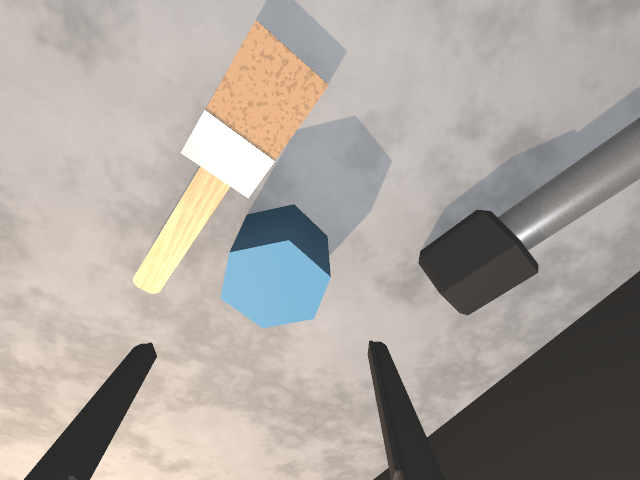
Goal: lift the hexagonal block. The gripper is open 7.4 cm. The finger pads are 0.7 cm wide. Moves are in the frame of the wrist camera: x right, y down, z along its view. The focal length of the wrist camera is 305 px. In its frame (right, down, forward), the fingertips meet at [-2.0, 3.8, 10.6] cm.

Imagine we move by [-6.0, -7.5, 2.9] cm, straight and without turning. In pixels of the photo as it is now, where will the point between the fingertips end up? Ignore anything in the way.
[139, 155]

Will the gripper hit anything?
No.

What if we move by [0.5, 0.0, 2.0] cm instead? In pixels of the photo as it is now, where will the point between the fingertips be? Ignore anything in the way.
[284, 332]

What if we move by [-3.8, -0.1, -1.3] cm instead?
[131, 360]

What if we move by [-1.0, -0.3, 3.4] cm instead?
[254, 315]
